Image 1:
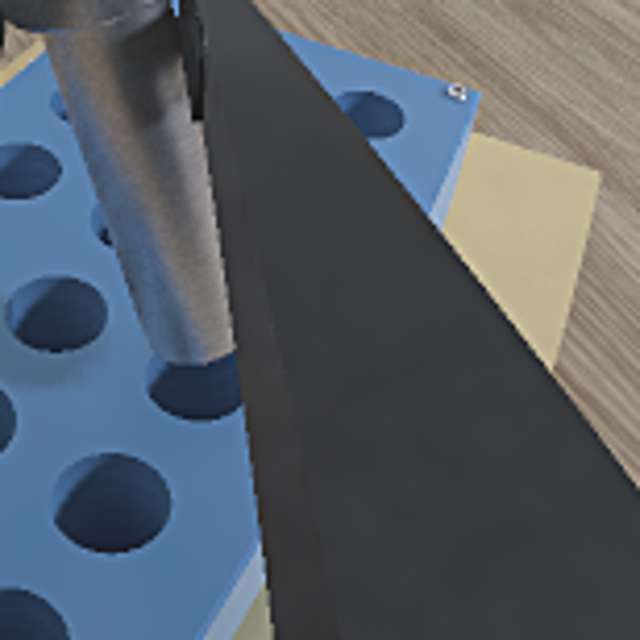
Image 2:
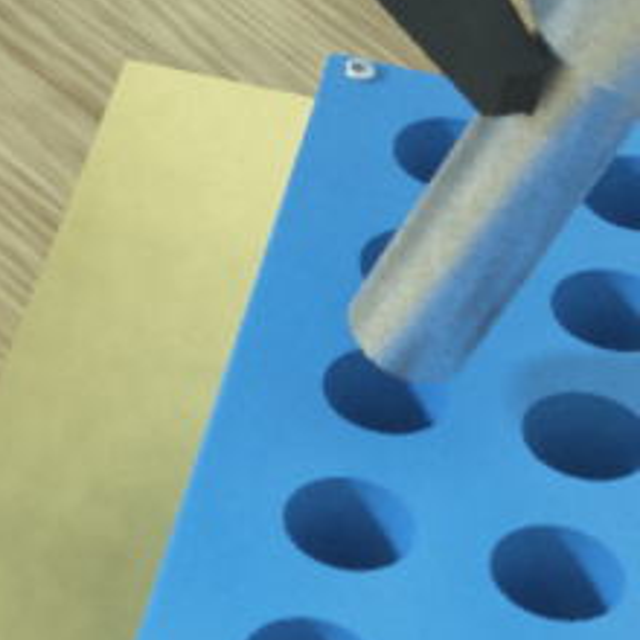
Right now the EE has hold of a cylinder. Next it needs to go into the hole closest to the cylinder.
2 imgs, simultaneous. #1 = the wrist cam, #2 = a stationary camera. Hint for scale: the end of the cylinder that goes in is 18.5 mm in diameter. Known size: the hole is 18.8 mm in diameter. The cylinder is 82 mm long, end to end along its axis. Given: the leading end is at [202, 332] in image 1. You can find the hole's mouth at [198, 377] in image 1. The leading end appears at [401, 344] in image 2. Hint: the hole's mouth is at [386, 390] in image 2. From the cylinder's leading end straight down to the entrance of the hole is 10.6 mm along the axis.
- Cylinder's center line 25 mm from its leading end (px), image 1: [166, 215]
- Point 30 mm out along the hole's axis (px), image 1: [213, 258]
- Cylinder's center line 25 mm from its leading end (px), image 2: [481, 227]
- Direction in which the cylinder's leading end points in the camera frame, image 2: [-0.32, 0.67, 0.67]
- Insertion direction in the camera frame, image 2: [-0.02, 0.76, 0.65]
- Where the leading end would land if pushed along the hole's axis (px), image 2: [390, 397]
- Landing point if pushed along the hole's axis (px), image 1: [197, 370]
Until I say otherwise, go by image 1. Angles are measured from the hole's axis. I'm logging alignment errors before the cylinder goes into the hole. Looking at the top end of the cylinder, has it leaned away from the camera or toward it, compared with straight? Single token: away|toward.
away
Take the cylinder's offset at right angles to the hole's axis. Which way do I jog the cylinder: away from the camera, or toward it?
toward
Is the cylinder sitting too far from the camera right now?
Yes
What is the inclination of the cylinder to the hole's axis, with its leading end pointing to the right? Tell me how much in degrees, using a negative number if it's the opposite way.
17
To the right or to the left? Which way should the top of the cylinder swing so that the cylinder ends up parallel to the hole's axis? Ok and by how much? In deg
17° right
